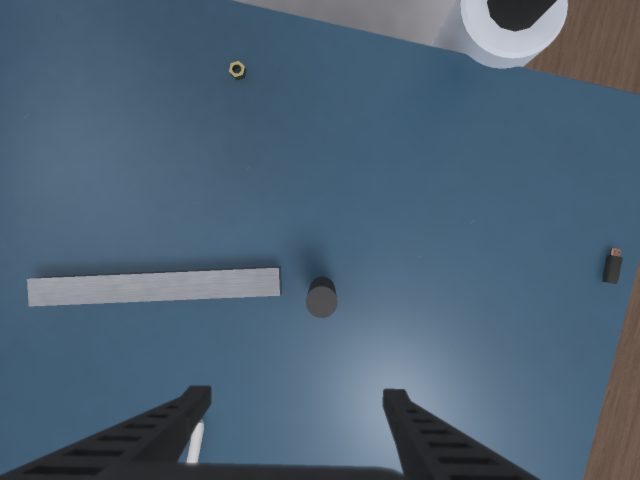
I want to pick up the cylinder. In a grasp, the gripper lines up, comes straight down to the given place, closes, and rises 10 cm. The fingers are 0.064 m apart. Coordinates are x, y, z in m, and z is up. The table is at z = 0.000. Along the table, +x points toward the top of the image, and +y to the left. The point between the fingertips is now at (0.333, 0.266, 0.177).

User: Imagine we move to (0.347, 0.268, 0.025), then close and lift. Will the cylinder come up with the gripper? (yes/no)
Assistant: yes

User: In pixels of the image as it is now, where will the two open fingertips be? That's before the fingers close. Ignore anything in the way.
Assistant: (271, 289) and (347, 290)
